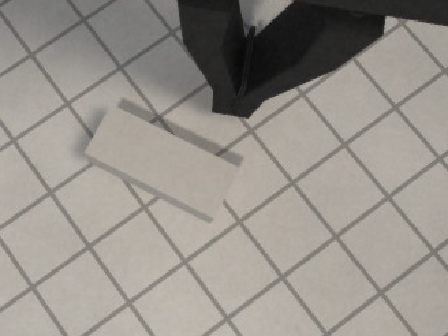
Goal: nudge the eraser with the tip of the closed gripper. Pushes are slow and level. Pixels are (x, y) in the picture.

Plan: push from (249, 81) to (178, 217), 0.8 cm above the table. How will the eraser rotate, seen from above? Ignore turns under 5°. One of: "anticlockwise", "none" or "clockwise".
clockwise
